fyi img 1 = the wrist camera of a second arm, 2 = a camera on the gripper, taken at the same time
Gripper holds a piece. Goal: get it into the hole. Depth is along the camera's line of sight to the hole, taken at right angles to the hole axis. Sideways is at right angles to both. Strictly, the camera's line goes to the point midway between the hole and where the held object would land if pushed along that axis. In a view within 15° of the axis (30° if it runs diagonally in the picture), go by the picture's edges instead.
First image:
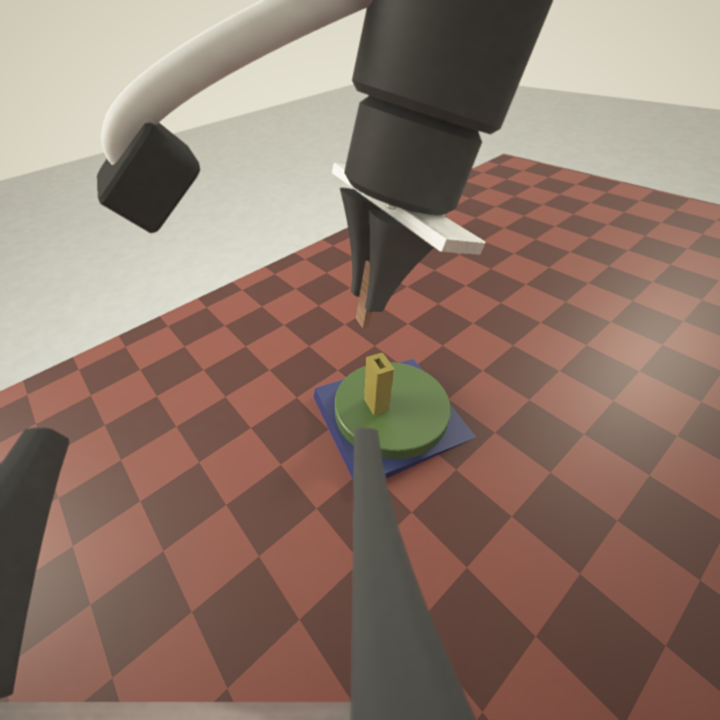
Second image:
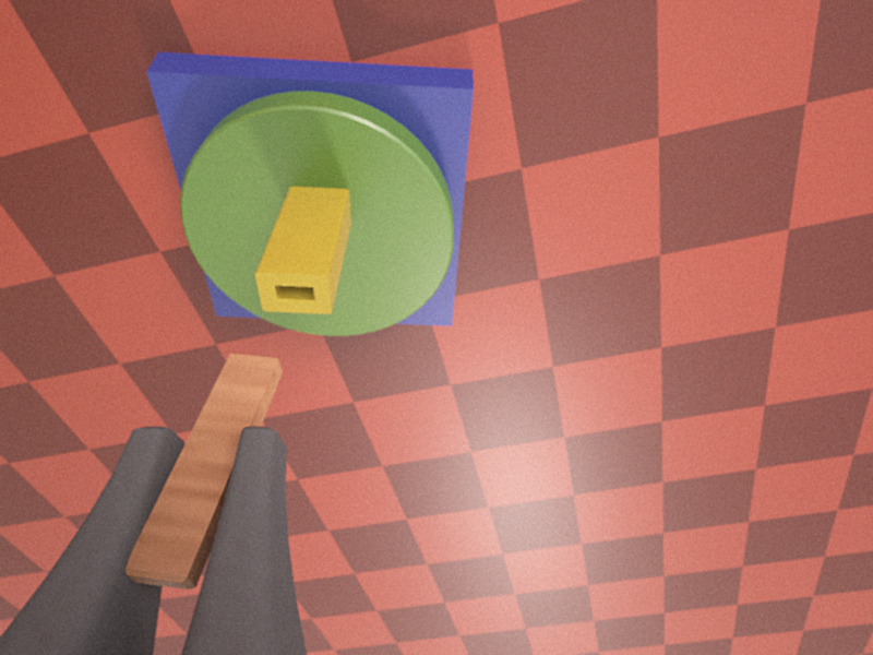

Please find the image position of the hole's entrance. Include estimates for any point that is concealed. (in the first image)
(380, 363)

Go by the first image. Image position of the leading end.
(362, 323)

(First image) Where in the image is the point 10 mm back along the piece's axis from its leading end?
(364, 310)

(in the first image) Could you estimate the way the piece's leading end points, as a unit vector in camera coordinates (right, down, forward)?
[-0.14, 0.67, 0.73]

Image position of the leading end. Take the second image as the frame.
(257, 360)

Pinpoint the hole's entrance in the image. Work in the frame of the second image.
(294, 293)

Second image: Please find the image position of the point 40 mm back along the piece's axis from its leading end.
(162, 573)

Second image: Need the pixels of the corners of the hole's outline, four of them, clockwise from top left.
(274, 286), (312, 287), (314, 301), (276, 299)

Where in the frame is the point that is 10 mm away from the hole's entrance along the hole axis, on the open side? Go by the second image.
(286, 320)

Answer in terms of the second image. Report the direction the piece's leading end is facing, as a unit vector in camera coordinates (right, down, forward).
[0.13, -0.72, 0.68]

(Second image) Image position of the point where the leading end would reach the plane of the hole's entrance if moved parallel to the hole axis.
(294, 249)

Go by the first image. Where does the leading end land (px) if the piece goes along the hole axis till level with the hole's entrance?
(360, 367)

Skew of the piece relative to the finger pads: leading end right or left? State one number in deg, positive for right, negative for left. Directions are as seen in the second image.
7

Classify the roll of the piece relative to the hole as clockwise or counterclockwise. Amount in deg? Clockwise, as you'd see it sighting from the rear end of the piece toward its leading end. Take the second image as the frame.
counterclockwise, 3 degrees

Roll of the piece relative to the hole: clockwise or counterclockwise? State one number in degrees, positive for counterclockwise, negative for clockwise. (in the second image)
3

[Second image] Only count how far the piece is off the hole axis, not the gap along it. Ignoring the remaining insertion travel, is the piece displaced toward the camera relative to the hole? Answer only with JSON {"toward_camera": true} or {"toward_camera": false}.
{"toward_camera": true}

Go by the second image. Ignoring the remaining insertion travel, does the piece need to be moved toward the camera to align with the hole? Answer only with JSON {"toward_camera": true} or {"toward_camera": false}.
{"toward_camera": false}

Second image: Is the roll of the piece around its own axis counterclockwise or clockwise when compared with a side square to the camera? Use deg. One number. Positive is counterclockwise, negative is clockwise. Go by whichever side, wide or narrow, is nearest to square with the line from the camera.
27

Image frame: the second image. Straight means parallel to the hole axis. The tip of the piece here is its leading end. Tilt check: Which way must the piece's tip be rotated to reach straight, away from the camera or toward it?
The tip must be rotated 6° away from the camera.

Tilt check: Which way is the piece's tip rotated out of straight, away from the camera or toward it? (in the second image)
The tip is rotated 6° toward the camera.
